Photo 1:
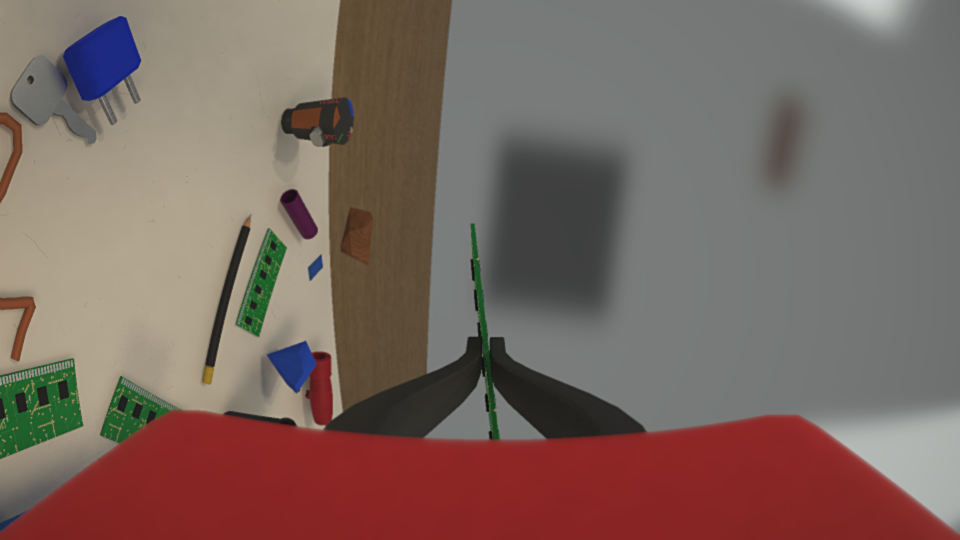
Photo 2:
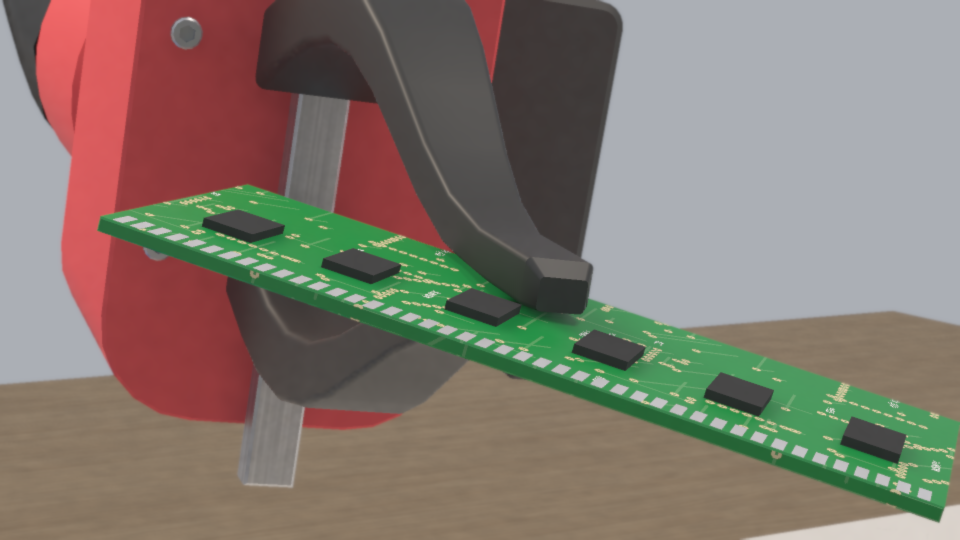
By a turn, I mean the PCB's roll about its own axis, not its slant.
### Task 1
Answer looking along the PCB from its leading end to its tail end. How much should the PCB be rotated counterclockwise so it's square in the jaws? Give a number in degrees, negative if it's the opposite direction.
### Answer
7
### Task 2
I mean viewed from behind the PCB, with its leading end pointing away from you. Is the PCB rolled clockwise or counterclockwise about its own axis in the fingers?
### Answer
counterclockwise
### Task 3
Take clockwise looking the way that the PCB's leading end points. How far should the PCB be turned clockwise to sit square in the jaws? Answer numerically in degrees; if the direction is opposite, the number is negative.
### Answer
7
